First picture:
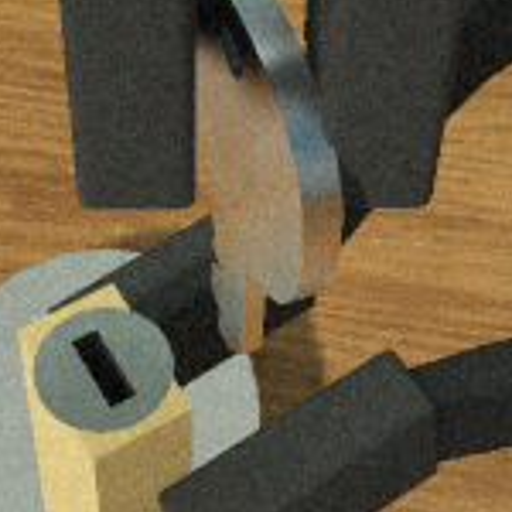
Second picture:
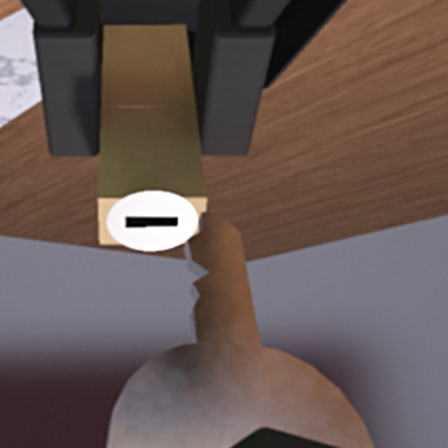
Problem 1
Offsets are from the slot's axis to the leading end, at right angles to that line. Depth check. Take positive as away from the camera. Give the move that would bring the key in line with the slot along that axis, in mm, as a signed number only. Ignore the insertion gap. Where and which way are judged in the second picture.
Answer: +9.3
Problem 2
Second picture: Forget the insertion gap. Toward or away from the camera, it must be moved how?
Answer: Away from the camera
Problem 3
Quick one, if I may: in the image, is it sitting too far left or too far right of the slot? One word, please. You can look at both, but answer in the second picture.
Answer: right
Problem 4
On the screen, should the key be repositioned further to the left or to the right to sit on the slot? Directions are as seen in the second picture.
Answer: It should be repositioned further to the left.
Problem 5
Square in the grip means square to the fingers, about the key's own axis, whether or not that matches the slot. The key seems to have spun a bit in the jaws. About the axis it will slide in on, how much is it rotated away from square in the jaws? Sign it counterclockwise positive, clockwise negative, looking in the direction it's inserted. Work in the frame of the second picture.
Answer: 21°
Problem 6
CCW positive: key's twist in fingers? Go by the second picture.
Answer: +21°
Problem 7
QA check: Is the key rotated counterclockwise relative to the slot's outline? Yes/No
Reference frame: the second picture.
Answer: No
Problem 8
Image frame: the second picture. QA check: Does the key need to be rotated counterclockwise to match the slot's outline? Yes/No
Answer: Yes
